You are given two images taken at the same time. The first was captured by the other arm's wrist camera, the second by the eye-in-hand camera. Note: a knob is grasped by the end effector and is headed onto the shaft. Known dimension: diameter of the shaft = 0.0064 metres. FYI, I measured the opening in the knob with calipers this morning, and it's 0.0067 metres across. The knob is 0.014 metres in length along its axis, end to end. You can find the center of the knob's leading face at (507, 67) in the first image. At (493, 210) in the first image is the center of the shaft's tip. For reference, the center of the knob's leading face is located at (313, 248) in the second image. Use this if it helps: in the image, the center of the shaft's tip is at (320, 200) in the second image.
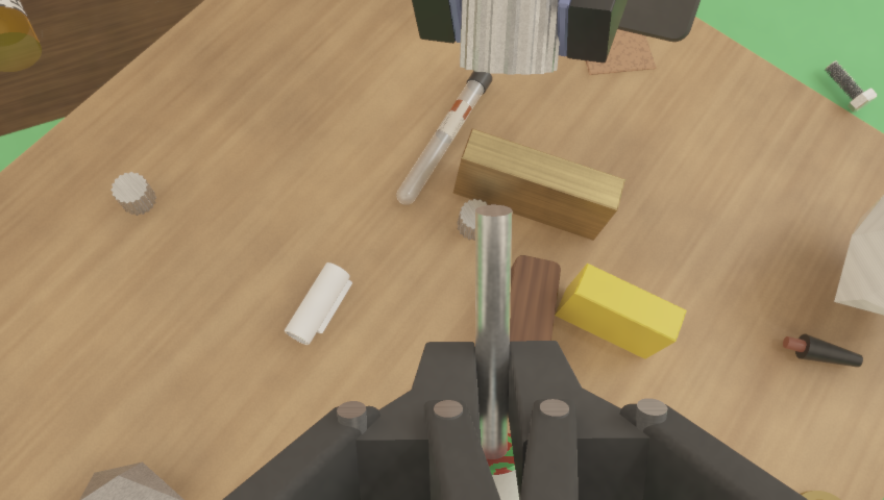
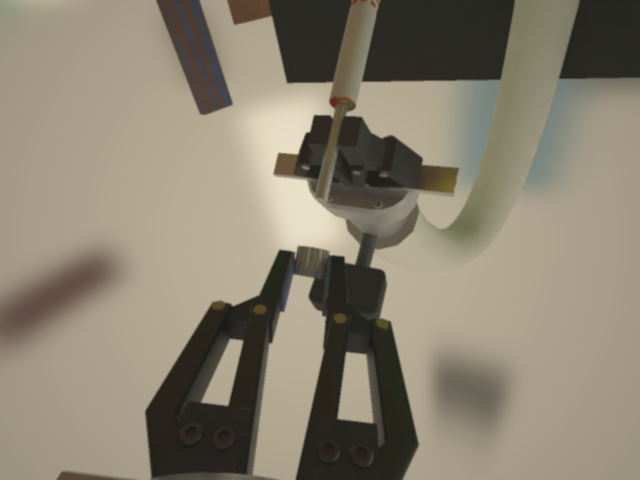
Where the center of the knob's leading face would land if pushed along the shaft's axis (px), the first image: (505, 209)
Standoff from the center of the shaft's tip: 24 mm
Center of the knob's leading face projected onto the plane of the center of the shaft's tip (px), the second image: (324, 200)
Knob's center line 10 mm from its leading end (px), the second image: (310, 269)
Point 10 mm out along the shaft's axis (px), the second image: (316, 219)
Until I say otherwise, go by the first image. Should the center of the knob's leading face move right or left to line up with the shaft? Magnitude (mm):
Left, 2 mm
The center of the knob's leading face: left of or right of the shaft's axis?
Right
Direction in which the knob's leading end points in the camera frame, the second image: [0.17, -0.98, 0.11]
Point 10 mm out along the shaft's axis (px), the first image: (494, 154)
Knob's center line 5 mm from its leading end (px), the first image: (510, 35)
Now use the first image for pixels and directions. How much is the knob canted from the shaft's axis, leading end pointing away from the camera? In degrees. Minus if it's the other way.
1
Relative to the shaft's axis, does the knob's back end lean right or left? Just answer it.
Right
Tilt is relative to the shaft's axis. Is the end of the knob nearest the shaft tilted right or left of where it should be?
left
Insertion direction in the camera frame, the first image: [0.02, 0.93, 0.37]
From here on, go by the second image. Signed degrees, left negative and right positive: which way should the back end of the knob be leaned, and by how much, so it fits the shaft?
-3°
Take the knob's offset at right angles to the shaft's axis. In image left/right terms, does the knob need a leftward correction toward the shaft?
Yes
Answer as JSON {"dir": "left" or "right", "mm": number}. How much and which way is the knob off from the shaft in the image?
{"dir": "right", "mm": 2}
